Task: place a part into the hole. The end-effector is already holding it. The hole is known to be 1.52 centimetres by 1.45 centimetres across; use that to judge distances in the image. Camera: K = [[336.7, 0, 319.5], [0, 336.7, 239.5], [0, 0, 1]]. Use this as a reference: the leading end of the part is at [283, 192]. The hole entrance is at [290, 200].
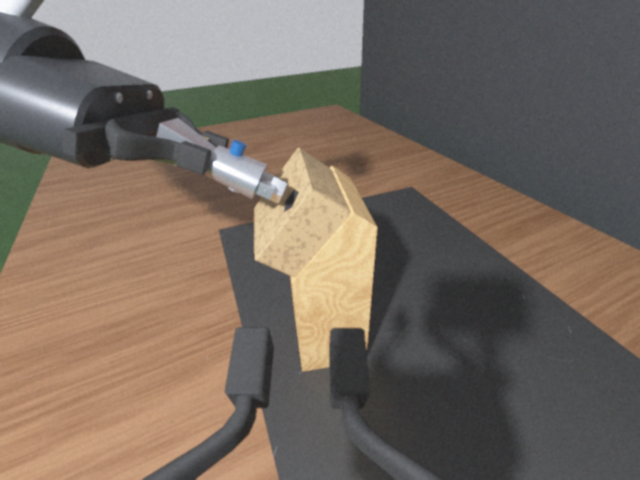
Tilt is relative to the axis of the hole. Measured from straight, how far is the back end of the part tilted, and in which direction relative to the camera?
17°, away from the camera

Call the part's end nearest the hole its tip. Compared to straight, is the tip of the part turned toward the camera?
Yes

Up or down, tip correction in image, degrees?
Down 6°
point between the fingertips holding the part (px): [217, 155]
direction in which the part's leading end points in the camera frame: [0.90, 0.39, 0.18]
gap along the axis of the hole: 6.9 mm
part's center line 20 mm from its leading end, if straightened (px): [255, 176]
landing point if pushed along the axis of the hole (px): [292, 197]
